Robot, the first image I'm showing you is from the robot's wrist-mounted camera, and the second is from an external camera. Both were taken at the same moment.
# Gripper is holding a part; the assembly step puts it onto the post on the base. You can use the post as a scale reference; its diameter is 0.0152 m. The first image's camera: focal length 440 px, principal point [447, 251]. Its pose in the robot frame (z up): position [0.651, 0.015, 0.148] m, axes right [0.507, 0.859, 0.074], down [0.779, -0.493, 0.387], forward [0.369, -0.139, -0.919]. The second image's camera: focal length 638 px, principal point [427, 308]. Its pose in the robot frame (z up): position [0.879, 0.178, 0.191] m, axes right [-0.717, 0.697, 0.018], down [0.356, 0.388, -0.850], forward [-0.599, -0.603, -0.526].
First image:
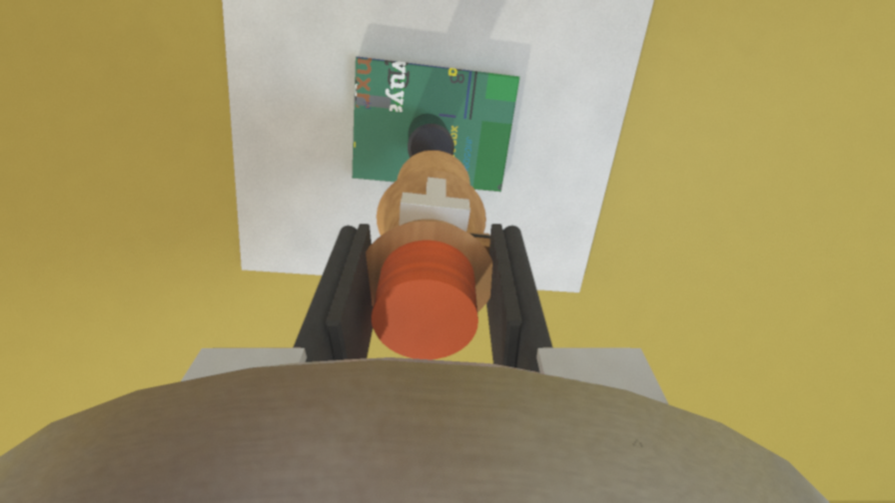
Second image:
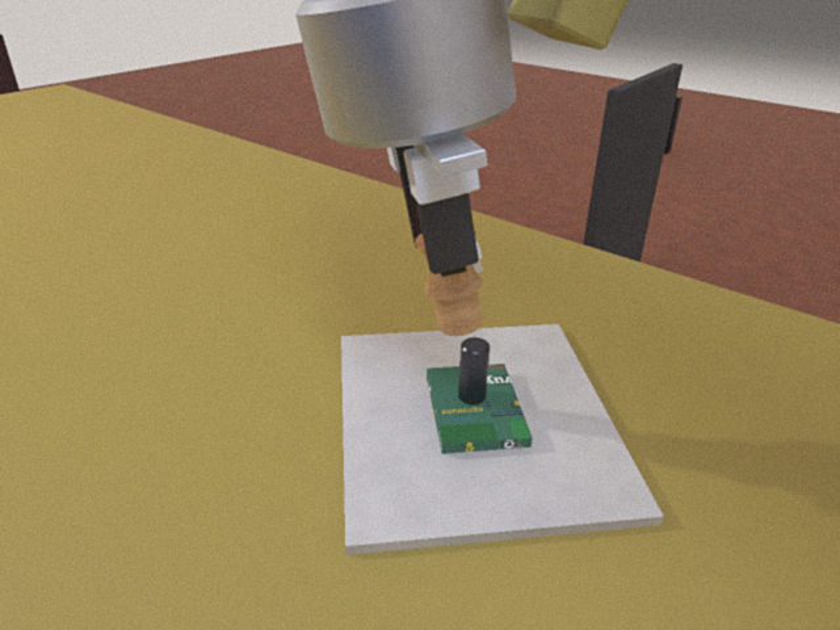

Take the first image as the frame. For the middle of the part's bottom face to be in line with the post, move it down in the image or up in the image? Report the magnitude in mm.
9 mm up
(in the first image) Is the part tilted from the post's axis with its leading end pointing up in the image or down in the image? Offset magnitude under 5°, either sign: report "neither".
Up
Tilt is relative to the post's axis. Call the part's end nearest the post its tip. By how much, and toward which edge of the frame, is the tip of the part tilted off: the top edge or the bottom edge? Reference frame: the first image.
10° toward the top edge
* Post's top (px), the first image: [431, 148]
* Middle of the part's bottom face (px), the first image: [433, 184]
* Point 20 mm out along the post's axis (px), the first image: [434, 160]
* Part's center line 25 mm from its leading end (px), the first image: [431, 226]
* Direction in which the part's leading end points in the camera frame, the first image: [0.00, -0.55, 0.84]
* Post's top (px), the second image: [475, 344]
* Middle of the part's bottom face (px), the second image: [460, 324]
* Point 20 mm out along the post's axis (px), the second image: [477, 310]
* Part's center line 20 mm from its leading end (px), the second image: [454, 289]
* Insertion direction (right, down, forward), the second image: [-0.02, 0.85, 0.53]
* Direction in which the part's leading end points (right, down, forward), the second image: [0.17, 0.85, 0.49]
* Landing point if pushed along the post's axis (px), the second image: [459, 346]
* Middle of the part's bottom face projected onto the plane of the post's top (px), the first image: [431, 174]
